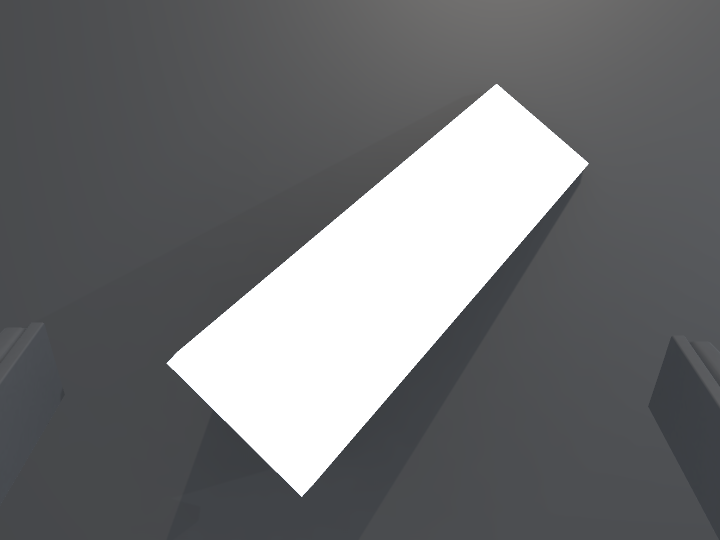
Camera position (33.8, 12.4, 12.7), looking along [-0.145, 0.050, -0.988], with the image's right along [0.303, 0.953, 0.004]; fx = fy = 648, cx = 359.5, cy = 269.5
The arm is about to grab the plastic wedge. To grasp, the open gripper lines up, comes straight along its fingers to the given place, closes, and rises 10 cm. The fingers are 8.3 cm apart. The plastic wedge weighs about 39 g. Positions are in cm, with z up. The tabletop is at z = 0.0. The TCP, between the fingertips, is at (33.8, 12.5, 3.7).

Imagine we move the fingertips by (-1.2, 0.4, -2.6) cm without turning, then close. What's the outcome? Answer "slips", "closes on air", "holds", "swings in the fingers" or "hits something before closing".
holds

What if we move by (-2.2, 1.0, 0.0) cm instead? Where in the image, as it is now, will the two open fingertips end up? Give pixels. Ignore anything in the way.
(85, 192) and (664, 204)

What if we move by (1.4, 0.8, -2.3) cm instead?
(184, 428) and (673, 438)
